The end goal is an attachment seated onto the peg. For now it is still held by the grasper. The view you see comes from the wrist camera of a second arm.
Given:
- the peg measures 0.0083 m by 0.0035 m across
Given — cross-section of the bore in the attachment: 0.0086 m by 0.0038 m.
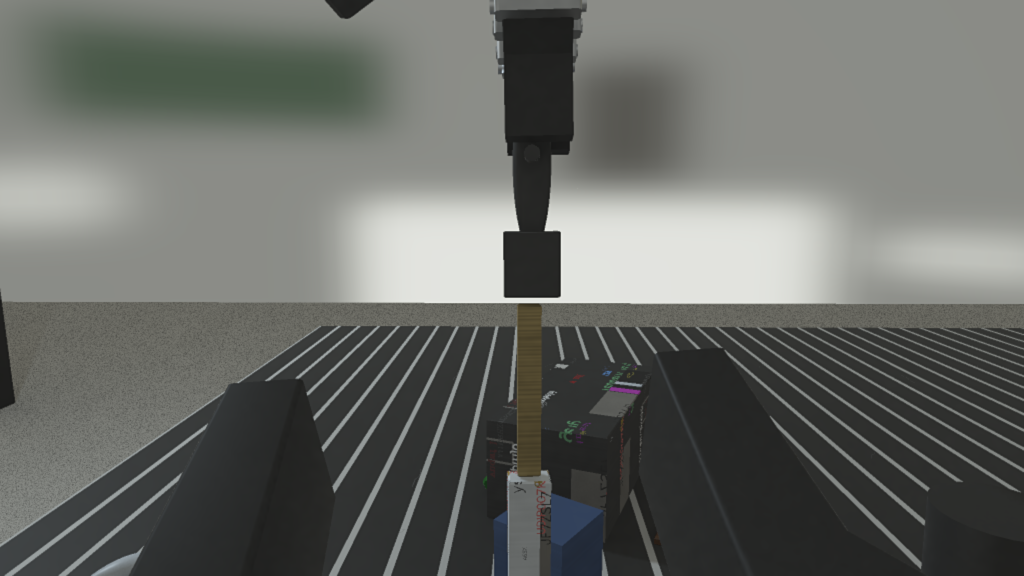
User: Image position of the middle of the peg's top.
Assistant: (529, 303)
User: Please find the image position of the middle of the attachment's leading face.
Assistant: (532, 295)
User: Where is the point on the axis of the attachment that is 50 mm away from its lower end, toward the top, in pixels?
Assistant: (531, 148)
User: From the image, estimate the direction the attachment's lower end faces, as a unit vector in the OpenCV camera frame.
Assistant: [0.00, 0.99, 0.12]
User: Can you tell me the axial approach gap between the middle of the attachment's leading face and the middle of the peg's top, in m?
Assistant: 0.002 m
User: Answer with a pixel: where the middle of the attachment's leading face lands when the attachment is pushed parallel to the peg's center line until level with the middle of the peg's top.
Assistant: (532, 301)
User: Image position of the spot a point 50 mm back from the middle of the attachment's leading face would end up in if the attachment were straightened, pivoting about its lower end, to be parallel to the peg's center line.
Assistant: (532, 148)
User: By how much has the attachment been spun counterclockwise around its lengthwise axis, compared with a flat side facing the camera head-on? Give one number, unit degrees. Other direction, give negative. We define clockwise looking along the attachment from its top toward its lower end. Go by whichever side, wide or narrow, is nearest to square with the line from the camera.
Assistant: 0
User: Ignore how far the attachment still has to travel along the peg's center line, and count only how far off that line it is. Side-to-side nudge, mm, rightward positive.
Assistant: -1 mm
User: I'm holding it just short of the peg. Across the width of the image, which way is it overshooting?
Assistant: To the right.
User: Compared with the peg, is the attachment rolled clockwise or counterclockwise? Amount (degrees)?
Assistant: Clockwise, 5 deg
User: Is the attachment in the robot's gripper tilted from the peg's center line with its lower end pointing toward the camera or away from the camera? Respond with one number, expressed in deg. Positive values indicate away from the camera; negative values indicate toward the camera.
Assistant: -2
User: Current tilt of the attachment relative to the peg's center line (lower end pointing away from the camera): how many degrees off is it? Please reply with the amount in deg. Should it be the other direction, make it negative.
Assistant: -2
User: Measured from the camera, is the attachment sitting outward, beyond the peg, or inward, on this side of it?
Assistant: Outward
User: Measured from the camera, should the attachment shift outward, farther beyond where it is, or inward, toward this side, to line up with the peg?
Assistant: Inward
